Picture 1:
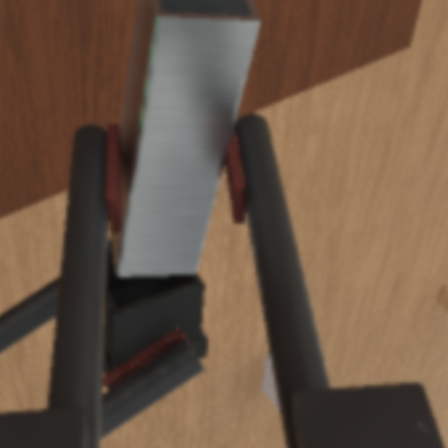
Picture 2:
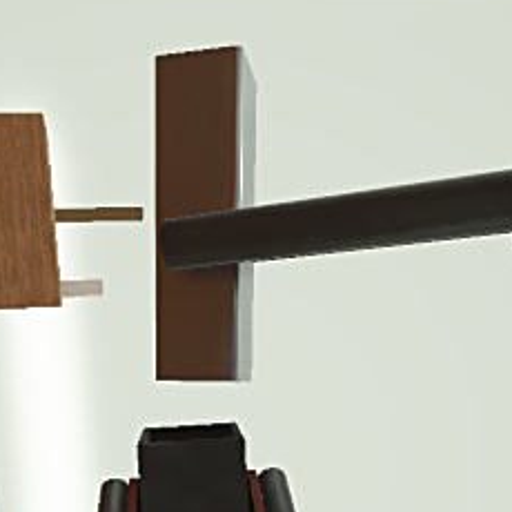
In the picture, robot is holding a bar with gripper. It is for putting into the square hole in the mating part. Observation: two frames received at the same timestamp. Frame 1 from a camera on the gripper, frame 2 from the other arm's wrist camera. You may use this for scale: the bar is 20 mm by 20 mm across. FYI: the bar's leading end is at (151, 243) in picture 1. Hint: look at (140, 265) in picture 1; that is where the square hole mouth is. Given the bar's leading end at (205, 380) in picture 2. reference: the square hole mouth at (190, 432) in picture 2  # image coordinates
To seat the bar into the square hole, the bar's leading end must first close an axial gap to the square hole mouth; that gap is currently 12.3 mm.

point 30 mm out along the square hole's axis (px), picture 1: (140, 179)
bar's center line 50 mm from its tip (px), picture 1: (182, 79)
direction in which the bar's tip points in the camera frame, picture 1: [-0.15, 0.76, 0.63]
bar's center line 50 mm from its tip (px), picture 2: (207, 166)
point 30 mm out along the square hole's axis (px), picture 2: (182, 307)
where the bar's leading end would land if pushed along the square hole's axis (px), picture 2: (208, 430)
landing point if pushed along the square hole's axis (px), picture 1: (151, 276)

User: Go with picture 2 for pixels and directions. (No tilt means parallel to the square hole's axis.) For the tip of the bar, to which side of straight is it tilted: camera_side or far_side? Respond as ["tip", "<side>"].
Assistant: ["tip", "camera_side"]

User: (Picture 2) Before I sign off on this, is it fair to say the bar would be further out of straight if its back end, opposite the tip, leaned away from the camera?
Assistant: Yes

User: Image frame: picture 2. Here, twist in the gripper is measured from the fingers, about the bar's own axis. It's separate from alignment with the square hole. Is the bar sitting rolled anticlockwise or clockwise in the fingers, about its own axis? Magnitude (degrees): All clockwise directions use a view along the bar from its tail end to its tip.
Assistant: anticlockwise, 6°

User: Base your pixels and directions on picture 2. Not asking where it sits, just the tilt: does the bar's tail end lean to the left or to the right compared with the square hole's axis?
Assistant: right

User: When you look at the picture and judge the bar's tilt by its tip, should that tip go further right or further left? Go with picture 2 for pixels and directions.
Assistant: The tip should go further right.

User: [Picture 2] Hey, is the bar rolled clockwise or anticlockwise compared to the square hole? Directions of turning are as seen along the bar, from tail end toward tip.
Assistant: clockwise

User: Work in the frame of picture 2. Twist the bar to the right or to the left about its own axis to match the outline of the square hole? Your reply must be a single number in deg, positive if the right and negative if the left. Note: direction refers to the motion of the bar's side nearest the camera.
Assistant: 16

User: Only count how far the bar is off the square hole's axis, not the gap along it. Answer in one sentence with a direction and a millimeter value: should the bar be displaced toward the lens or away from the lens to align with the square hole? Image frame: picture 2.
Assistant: It should be displaced 1.1 mm toward the lens.

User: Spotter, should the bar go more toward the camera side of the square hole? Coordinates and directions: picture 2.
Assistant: Yes

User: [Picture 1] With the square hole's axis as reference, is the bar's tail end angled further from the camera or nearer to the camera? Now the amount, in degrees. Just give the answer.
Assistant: nearer, 1°

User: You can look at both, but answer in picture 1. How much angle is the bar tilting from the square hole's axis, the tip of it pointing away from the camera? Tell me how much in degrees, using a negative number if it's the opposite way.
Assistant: 1
